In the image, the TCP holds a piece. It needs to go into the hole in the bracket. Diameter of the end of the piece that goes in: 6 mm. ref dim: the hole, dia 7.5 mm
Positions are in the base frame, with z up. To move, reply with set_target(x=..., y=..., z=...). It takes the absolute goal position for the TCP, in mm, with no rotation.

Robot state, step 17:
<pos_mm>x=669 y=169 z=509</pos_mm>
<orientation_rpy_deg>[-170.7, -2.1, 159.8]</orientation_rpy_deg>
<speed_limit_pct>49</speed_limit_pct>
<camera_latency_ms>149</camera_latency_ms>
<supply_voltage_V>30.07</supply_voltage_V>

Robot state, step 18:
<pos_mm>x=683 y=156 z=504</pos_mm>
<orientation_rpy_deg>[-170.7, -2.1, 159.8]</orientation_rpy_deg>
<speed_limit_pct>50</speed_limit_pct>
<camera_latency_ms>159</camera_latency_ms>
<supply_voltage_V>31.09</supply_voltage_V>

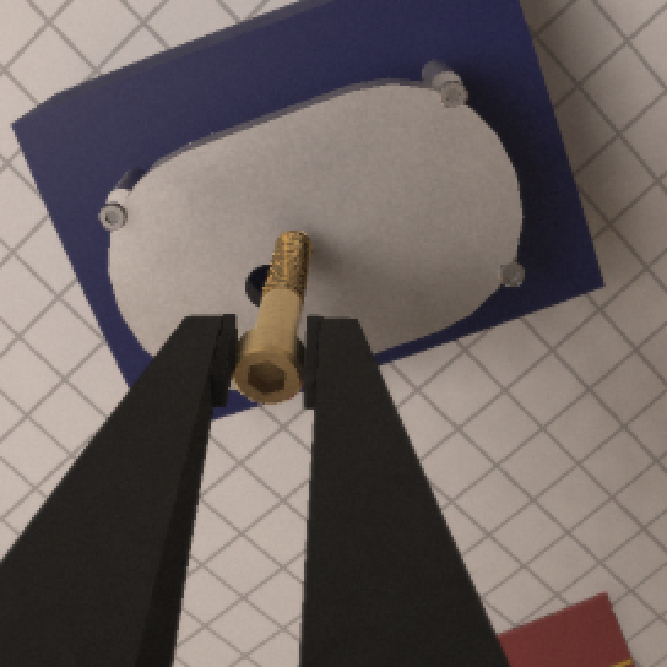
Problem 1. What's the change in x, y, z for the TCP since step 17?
x=14 y=-13 z=-5

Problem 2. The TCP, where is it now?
x=683 y=156 z=504
